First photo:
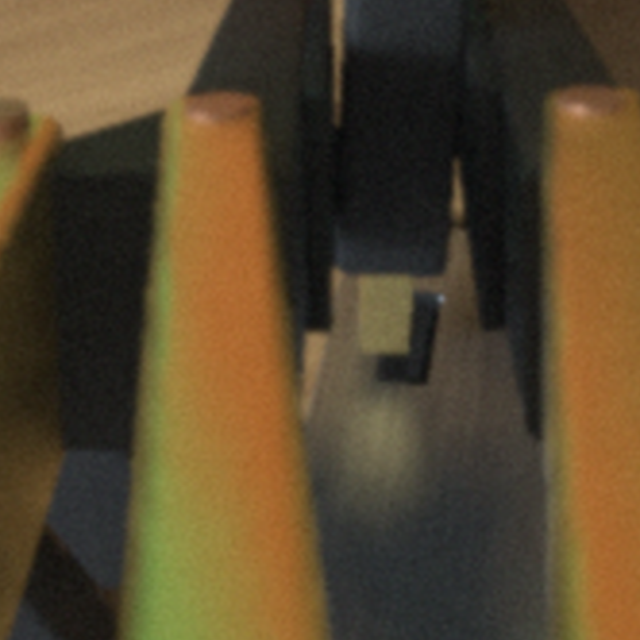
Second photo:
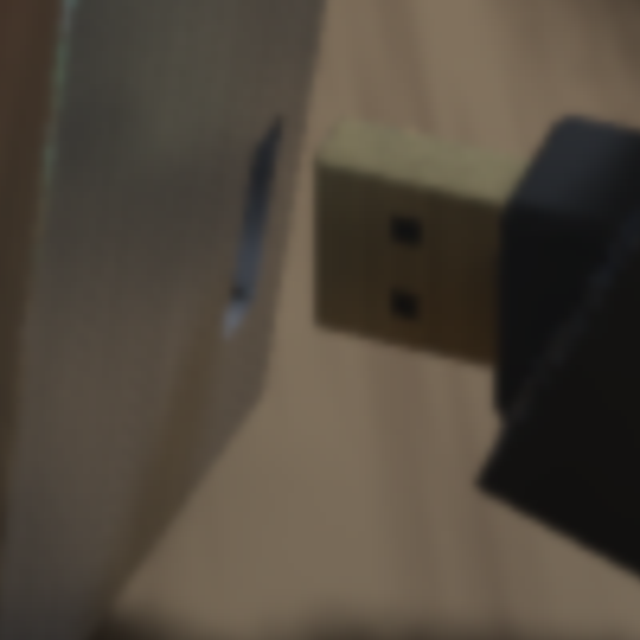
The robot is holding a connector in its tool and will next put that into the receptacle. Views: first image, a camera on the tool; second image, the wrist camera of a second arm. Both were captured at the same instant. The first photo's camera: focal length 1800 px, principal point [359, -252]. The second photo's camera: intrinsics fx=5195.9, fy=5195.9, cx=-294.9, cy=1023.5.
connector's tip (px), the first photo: [383, 304]
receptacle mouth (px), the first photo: [409, 335]
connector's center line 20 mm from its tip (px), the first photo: [393, 151]
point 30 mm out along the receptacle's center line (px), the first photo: [420, 82]
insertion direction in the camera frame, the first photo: [-0.02, 0.90, 0.44]
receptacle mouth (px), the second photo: [254, 226]
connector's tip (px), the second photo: [325, 223]
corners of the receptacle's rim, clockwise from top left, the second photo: [284, 109], [254, 299], [224, 341], [253, 149]
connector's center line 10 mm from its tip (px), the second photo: [492, 261]
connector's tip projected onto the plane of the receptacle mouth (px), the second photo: [270, 206]
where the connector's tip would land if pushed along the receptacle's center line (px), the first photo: [382, 330]

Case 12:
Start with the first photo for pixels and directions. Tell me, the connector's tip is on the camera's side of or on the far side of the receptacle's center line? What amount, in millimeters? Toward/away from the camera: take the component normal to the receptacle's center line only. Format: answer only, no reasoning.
0 mm

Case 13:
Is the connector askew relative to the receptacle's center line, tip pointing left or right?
left

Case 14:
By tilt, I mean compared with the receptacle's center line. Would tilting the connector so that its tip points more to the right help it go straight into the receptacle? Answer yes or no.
yes

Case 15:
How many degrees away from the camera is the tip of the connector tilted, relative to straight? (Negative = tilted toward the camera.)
5°

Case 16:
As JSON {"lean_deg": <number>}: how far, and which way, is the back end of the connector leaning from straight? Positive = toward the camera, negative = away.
{"lean_deg": 5}

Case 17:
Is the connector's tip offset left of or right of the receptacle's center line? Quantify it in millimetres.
3 mm left

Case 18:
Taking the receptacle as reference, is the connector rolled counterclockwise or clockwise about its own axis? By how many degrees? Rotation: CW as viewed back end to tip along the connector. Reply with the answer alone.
9 degrees counterclockwise

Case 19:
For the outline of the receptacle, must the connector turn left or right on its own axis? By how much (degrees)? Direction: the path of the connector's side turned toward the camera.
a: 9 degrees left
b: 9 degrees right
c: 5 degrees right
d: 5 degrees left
a

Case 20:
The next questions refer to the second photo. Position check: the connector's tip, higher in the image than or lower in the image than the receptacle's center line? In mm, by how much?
1 mm higher

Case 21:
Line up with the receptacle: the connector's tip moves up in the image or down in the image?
down
